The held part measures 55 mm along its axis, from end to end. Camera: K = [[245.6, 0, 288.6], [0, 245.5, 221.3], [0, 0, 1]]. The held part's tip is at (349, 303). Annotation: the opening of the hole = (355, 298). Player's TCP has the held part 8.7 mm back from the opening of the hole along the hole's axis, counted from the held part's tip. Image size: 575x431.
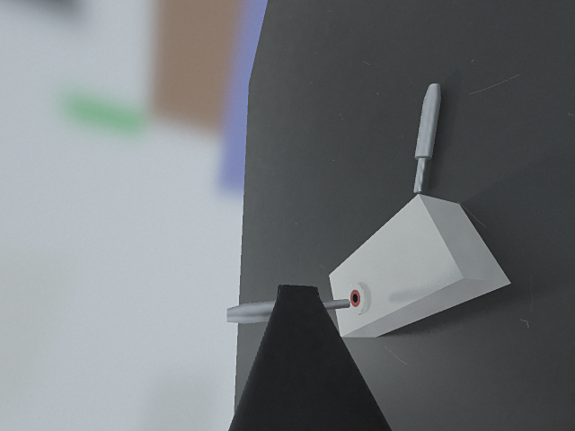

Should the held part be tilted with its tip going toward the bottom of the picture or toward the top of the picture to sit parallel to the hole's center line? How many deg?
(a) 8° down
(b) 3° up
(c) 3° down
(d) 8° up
a
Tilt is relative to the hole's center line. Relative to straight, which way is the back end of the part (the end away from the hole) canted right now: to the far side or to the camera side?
Far side
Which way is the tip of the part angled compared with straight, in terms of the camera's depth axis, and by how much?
Toward the camera, 6°
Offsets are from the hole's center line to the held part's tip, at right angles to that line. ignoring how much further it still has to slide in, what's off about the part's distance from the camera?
it's too close
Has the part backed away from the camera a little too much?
No
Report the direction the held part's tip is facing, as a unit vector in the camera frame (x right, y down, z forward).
[0.96, 0.00, 0.26]
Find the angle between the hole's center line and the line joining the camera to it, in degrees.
55
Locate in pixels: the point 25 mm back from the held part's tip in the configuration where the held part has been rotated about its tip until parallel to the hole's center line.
(299, 300)
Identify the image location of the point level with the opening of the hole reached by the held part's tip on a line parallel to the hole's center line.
(364, 304)
